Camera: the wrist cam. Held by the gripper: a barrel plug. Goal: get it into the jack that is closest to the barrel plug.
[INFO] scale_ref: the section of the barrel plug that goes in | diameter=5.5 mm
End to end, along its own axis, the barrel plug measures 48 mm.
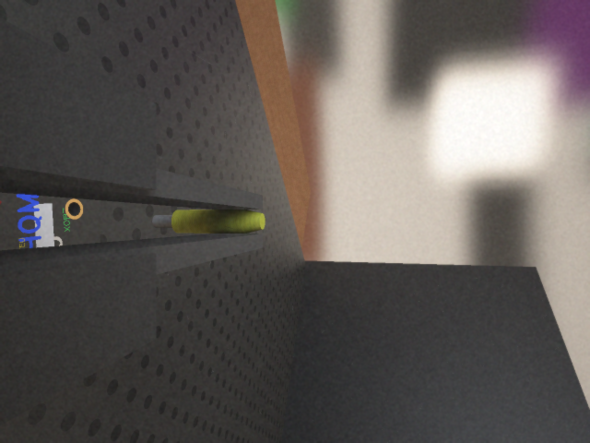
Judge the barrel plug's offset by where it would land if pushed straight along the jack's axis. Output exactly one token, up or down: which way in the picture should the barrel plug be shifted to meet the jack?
up
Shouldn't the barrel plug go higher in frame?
Yes
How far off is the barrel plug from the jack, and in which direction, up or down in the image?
5.4 mm down
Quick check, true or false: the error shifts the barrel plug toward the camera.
False
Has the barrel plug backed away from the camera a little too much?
Yes
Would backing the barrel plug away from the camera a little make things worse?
Yes
